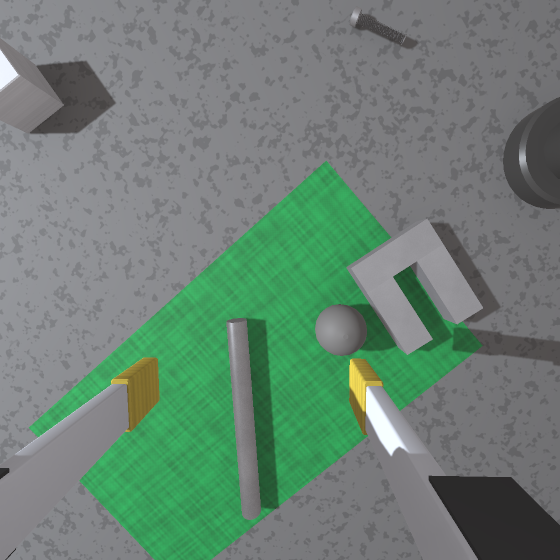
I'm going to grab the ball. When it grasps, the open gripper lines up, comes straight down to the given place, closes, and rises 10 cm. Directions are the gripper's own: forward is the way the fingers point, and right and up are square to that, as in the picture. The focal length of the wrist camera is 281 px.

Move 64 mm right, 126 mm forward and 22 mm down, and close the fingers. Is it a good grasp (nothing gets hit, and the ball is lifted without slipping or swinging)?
Yes
